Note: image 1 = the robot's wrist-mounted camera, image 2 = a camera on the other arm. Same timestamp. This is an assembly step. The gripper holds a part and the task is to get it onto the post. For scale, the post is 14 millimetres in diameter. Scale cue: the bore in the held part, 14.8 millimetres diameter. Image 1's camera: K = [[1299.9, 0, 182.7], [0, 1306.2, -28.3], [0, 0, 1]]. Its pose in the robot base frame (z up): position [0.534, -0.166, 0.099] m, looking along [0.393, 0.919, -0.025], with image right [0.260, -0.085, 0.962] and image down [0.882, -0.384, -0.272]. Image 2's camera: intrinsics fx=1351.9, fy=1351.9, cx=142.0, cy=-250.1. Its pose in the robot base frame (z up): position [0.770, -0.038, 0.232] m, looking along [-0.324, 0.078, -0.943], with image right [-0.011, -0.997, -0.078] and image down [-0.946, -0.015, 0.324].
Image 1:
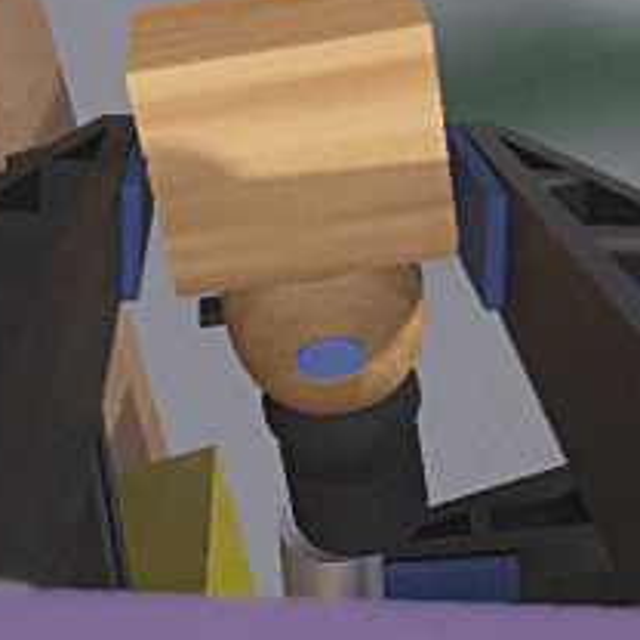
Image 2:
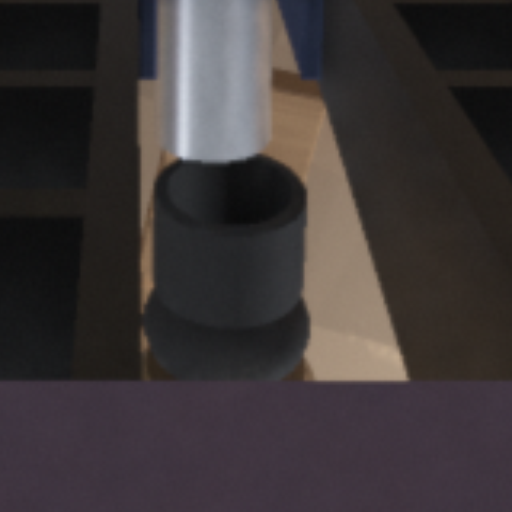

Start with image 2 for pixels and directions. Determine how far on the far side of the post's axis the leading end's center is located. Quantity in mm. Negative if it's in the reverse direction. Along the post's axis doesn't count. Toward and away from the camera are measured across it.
-3.9
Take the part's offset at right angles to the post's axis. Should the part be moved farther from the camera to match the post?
Yes
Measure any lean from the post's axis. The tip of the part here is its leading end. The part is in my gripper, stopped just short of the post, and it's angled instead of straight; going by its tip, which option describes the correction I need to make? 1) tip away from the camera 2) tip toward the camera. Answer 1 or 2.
1
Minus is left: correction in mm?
-2.3 mm
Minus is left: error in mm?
2.3 mm
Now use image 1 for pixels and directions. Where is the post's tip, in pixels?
(329, 521)
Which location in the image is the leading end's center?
(360, 503)
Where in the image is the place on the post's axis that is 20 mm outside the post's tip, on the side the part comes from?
(322, 404)
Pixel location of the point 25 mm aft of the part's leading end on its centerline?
(332, 352)
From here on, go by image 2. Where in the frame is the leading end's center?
(230, 188)
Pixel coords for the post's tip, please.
(211, 134)
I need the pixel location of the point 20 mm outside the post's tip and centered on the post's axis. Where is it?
(209, 289)
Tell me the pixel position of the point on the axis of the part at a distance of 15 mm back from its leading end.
(227, 298)
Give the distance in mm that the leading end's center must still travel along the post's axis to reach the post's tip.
4.8 mm
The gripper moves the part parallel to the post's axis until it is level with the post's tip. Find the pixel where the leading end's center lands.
(230, 150)
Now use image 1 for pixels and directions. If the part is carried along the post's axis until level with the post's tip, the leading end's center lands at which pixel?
(361, 530)
